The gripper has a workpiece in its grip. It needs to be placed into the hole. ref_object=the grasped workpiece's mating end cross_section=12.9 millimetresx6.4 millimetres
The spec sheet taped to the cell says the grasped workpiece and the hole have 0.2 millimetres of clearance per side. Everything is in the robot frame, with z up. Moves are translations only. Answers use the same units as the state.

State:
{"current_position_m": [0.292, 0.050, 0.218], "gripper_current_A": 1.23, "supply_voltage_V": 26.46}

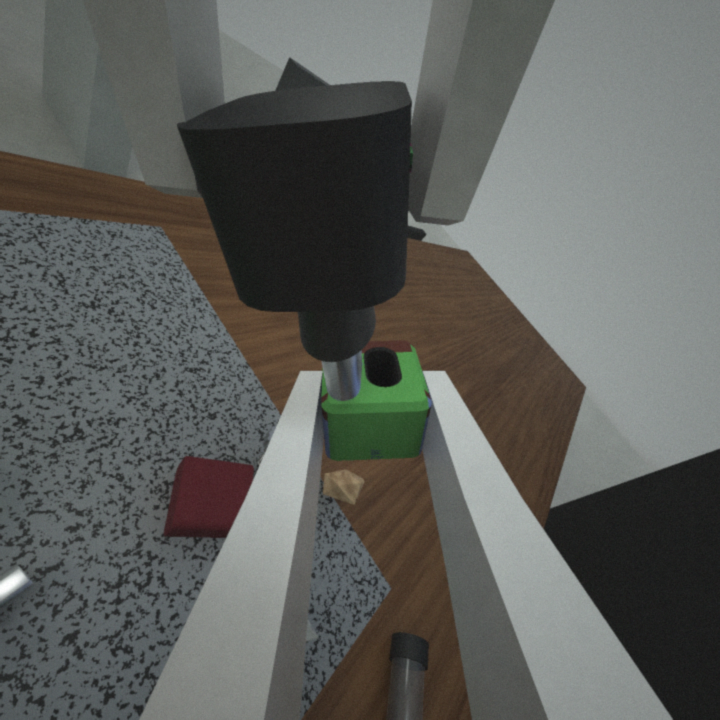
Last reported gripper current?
1.23 A
